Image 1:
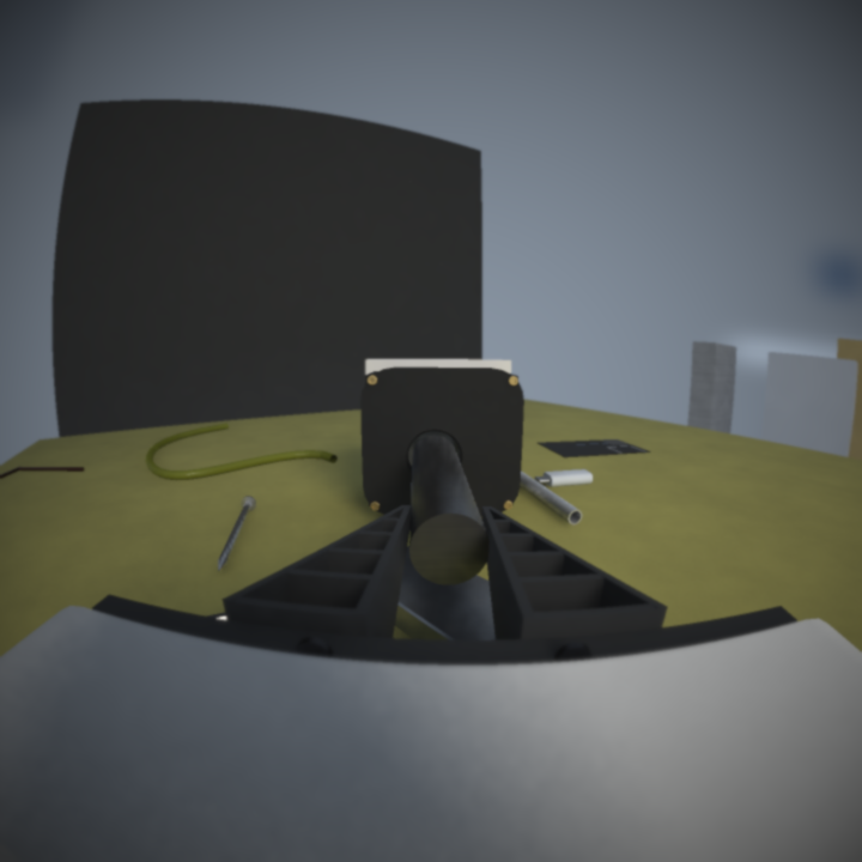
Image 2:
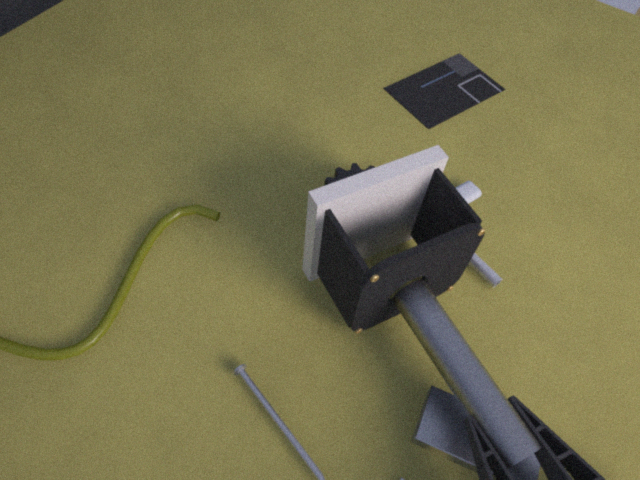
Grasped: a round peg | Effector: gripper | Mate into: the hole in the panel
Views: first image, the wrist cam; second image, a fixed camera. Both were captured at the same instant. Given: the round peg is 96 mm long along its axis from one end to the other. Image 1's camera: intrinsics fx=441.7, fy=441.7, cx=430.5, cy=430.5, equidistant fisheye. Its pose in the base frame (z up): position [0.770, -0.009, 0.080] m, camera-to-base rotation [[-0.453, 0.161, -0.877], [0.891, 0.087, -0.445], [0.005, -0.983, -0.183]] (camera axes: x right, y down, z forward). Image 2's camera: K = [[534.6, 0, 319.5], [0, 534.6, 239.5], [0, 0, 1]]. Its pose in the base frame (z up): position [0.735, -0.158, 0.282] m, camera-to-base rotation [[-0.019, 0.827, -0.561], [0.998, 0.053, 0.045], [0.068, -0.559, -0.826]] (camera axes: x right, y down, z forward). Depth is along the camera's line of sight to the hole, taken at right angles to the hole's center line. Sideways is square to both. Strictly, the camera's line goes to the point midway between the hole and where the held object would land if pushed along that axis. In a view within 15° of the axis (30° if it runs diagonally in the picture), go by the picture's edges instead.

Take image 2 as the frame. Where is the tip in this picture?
(408, 291)

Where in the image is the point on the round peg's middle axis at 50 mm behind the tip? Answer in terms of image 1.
(440, 492)

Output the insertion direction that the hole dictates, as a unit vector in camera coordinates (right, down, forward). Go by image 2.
[-0.46, -0.75, 0.47]

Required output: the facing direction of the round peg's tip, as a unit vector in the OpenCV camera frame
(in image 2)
[-0.46, -0.75, 0.47]

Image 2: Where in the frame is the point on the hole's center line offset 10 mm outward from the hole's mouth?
(418, 306)

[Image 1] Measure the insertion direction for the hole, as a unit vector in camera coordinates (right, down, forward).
[-0.03, -0.18, 0.98]

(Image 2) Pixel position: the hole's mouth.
(408, 291)

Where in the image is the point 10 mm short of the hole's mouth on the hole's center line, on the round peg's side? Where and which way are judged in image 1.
(435, 462)

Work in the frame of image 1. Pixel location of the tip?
(434, 456)

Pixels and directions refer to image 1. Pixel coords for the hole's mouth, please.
(434, 457)

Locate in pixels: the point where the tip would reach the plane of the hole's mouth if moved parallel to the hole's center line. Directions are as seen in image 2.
(408, 290)

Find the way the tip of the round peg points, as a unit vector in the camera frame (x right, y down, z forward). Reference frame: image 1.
[-0.03, -0.19, 0.98]

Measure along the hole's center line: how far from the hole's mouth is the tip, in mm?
0.2 mm

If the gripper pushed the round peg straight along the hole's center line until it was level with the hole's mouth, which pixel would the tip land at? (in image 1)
(434, 456)

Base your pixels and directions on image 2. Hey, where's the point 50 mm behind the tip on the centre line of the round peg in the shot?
(463, 371)
